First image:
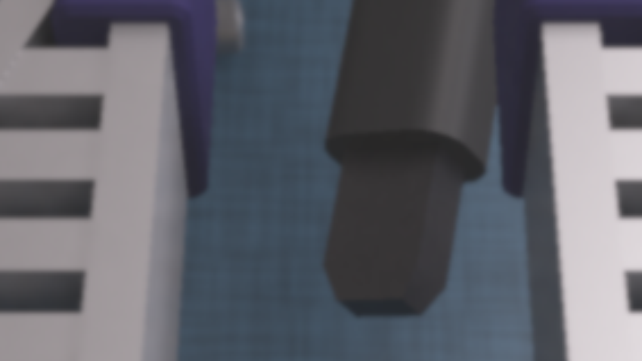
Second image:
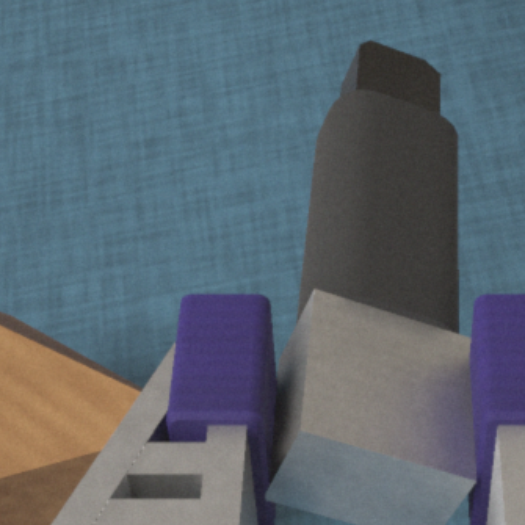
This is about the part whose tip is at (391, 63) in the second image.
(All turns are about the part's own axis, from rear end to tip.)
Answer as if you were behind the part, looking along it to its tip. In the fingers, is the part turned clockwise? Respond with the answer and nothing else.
yes

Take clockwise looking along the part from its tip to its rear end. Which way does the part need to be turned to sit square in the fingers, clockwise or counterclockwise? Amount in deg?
clockwise, 22°

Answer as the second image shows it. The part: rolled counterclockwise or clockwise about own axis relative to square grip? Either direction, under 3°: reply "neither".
clockwise
